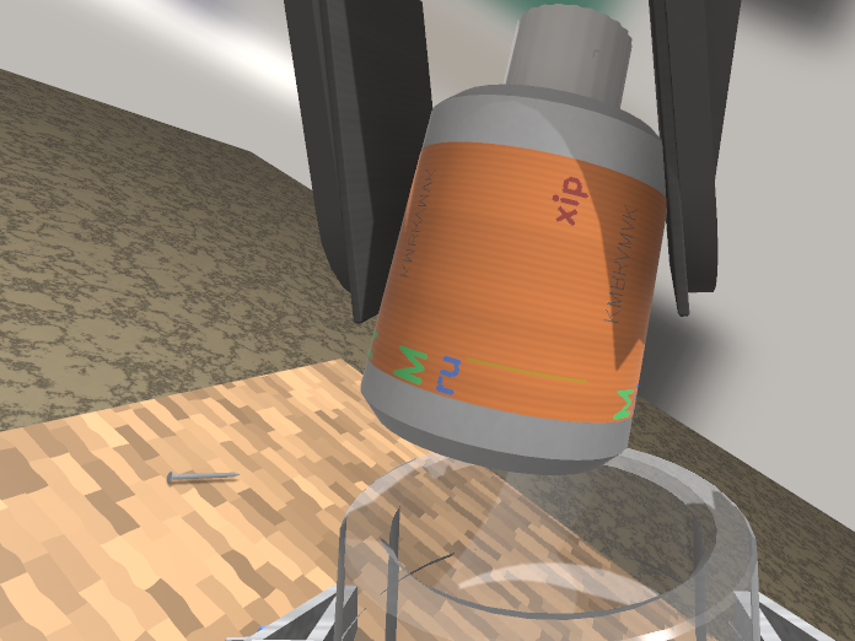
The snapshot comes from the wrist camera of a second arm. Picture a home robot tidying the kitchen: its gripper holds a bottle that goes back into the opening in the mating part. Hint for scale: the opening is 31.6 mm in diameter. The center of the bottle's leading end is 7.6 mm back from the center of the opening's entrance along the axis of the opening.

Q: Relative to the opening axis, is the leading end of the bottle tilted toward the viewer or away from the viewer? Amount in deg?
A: toward, 3°
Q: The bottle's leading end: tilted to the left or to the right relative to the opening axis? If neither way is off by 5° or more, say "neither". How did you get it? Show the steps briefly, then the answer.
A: Leading end at [491, 427]
30 mm back along its center line: [548, 159]
If it were straight, that would be at [497, 150]
The difference has a component of 50.8 px to the right
At about 8.68 px/mm, that's 50.8 / 8.68 = 5.9 mm
Its rear end leans asin(5.9 / 30) = 11° that way, so its leading end points to the left
=> left
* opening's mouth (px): [545, 503]
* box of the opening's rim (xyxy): [390, 448, 702, 602]
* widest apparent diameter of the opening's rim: 312 px
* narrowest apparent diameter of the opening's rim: 153 px
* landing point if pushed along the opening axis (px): [489, 503]
